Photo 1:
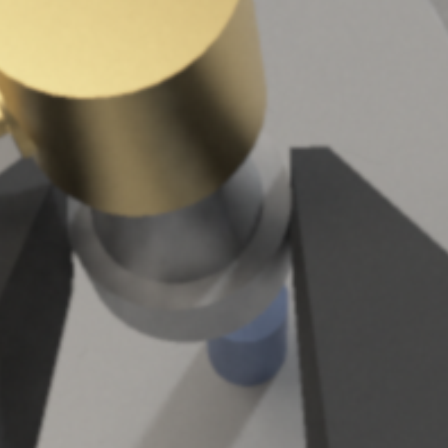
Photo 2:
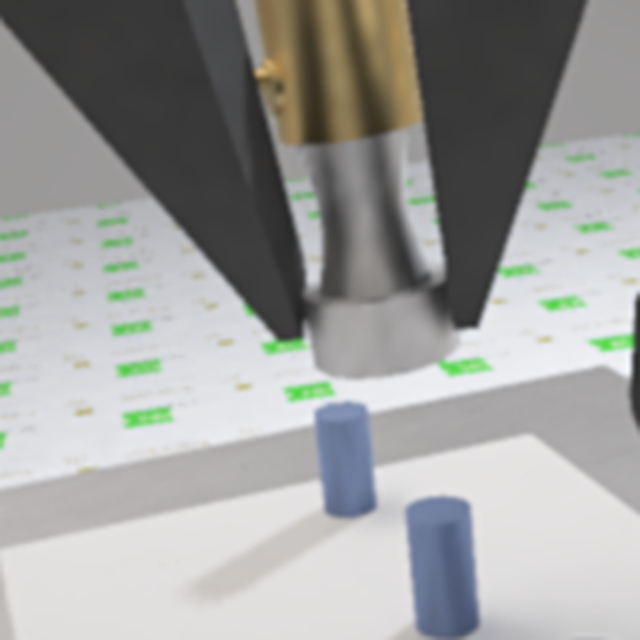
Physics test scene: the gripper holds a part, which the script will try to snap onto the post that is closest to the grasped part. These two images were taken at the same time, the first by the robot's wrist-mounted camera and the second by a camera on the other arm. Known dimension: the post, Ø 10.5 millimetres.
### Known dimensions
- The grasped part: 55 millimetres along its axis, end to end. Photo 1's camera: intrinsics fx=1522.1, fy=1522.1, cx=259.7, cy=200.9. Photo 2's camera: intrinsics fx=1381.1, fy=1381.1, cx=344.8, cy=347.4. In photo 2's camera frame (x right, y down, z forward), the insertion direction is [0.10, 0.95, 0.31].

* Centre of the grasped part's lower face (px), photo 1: (189, 240)
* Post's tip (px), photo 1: (245, 300)
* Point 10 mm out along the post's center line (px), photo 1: (243, 271)
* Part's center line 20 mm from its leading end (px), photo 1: (164, 164)
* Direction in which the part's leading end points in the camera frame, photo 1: [0.07, 0.37, 0.93]
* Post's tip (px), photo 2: (438, 509)
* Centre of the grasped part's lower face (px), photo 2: (387, 353)
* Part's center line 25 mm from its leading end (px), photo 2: (360, 188)
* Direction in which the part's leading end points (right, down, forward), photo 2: [0.16, 0.94, 0.30]
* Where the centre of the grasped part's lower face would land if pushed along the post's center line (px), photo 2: (402, 517)
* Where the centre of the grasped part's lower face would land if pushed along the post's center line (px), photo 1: (200, 319)

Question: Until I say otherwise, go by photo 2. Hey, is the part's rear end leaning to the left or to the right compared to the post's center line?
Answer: Left

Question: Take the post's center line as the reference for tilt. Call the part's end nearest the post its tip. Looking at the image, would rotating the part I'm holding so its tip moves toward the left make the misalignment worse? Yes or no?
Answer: No

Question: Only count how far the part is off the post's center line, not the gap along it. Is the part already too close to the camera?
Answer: Yes

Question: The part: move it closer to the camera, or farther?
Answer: Farther

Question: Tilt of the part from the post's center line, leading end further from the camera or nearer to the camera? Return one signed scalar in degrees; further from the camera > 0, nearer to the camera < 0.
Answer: 0

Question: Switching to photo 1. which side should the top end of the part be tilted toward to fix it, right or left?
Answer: right
